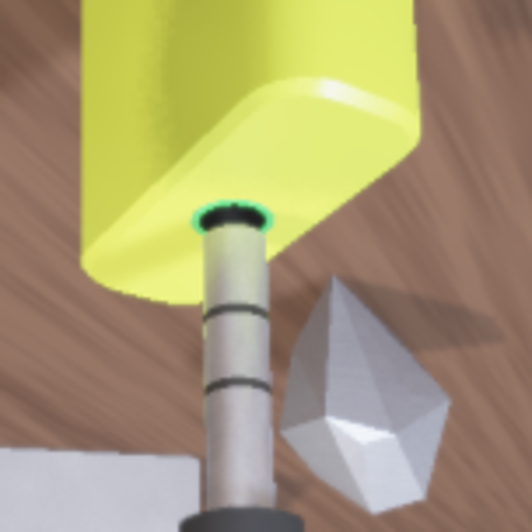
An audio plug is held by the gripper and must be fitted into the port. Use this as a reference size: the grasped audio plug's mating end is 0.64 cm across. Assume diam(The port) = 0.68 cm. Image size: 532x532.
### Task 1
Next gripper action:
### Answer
It's lined up and straight, so slide it straight in.
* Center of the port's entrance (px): (232, 220)
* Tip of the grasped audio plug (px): (233, 232)
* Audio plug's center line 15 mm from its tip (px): (237, 374)
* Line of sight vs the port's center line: 61°
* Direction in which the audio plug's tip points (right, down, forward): [-0.03, -0.97, 0.22]
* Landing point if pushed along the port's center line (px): (233, 221)
